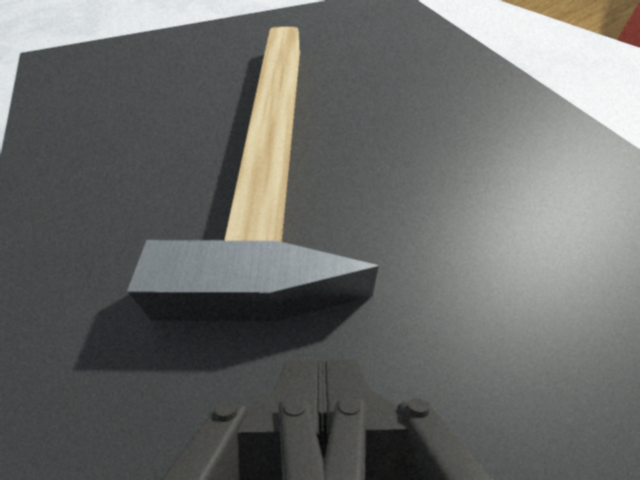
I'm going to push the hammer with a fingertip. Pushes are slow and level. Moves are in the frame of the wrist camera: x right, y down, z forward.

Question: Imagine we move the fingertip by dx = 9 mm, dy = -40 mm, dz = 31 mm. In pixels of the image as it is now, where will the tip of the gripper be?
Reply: (344, 246)

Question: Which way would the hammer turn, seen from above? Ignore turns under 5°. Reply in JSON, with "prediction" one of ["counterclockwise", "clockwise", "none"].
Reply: {"prediction": "counterclockwise"}
